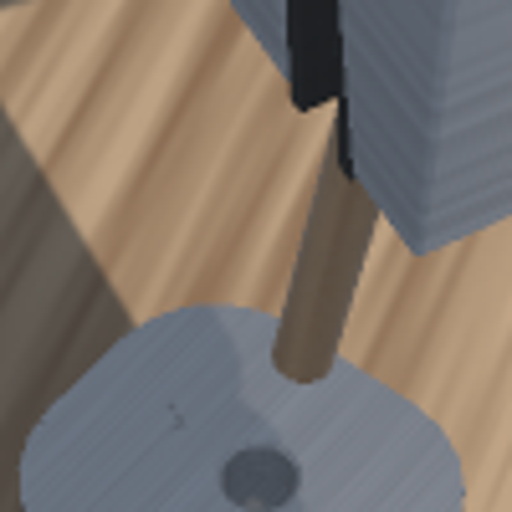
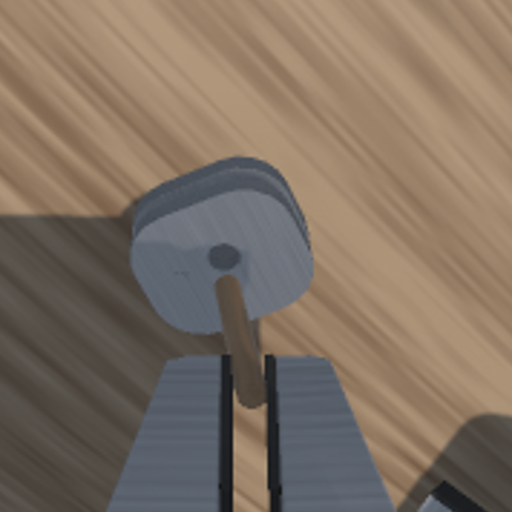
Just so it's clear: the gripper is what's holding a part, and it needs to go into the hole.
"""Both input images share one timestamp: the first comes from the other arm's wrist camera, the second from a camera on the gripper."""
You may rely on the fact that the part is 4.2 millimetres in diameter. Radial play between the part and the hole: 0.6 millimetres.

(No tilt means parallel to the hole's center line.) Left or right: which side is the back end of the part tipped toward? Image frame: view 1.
Right
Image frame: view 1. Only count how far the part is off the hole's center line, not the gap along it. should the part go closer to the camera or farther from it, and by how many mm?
closer to the camera, 1 mm
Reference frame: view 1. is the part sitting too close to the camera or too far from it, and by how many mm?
too far from the camera, 1 mm
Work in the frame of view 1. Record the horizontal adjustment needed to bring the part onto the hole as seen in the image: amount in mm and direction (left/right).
3 mm left
